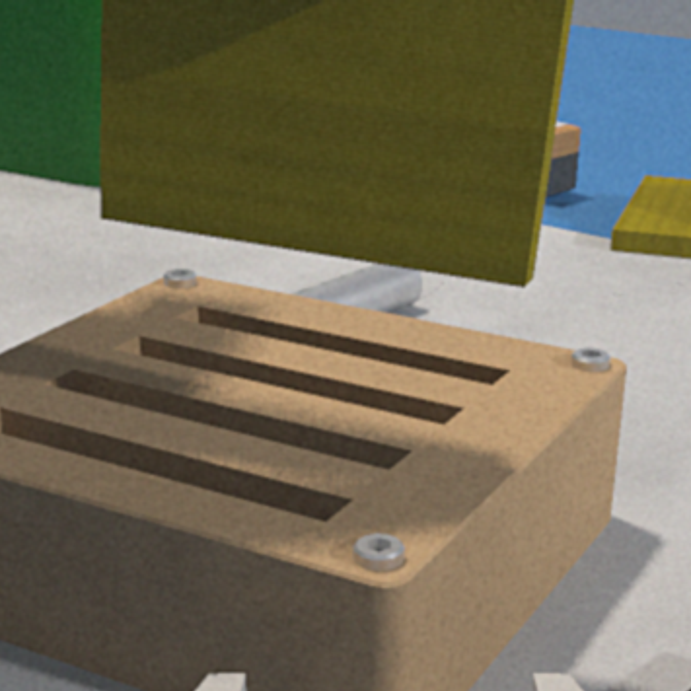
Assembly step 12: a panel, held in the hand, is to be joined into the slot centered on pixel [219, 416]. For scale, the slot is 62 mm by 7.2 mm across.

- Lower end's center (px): (312, 249)
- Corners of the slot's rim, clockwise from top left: (43, 384), (73, 369), (413, 450), (389, 470)
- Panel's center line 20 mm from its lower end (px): (323, 95)
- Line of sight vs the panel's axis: 79°
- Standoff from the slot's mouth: 27 mm
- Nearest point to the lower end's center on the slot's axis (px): (208, 236)
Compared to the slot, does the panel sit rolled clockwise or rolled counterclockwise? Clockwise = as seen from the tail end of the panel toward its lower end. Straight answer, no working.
Counterclockwise
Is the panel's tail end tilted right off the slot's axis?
Yes
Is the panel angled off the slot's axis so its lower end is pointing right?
No
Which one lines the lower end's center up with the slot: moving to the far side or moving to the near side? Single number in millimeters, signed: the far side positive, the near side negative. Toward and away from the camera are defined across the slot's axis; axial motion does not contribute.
7
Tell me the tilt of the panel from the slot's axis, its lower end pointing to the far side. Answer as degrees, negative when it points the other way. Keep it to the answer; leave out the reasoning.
-6
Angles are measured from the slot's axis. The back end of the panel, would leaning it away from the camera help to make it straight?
No
